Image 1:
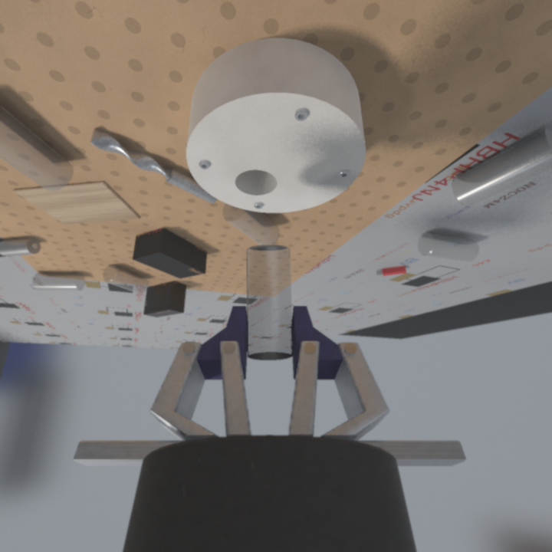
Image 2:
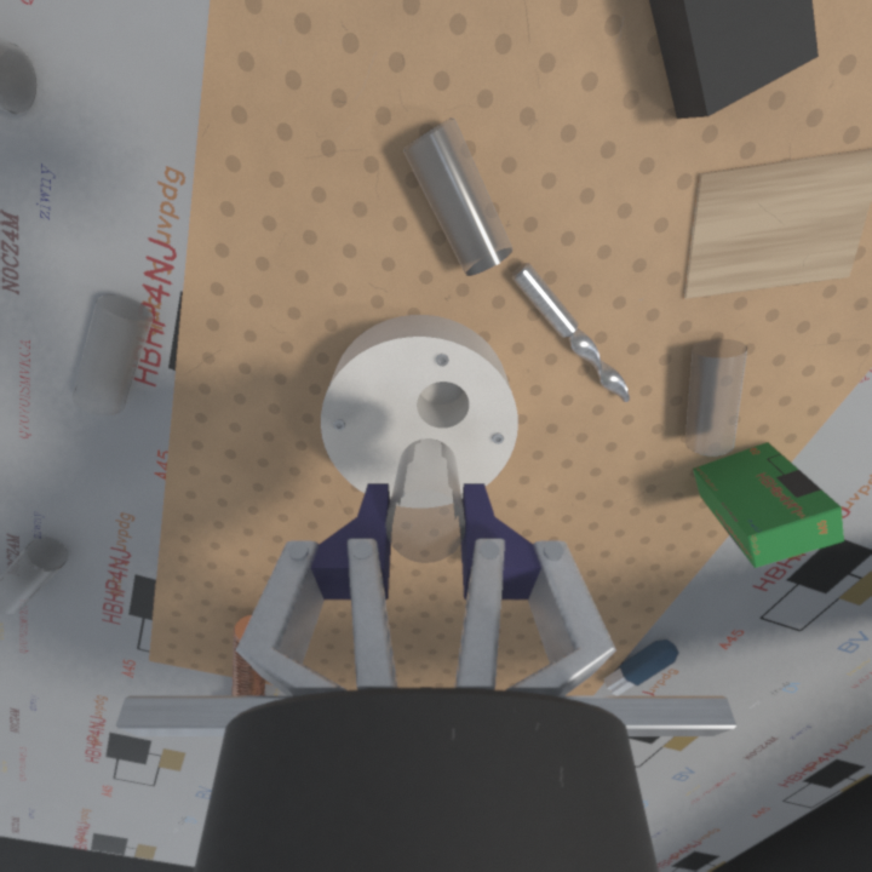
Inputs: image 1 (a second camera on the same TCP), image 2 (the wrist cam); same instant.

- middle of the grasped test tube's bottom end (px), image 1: (268, 247)
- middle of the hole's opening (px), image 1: (256, 183)
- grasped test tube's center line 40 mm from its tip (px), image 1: (269, 337)
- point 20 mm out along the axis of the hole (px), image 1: (255, 218)
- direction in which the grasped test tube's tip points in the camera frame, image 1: [-0.02, -1.00, 0.07]
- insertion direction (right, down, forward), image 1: [0.00, -0.94, 0.33]
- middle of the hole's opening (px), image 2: (443, 405)
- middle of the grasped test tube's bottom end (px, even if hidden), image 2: (428, 465)
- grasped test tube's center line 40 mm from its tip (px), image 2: (426, 513)
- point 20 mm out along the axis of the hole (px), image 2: (444, 430)
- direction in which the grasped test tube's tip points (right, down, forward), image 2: [0.02, -0.26, 0.97]
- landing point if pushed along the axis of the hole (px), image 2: (427, 414)
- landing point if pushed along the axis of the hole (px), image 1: (268, 178)

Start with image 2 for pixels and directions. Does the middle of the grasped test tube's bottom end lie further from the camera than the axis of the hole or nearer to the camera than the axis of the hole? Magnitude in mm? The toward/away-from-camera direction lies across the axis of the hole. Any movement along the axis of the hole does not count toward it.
further, 3.7 mm

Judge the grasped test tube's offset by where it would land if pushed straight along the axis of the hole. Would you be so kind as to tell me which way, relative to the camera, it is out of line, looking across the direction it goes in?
Away from the camera

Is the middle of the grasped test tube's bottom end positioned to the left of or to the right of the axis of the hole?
left

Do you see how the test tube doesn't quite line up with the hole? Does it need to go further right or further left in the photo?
It needs to go further right.

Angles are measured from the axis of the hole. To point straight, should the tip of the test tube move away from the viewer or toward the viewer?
toward

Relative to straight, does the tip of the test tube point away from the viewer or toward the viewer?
away

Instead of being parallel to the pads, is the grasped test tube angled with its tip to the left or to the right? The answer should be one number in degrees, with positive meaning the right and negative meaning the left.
+1

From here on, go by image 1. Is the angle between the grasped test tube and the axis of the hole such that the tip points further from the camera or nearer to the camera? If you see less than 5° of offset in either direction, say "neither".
nearer

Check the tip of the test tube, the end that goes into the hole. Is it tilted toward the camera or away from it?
Toward the camera
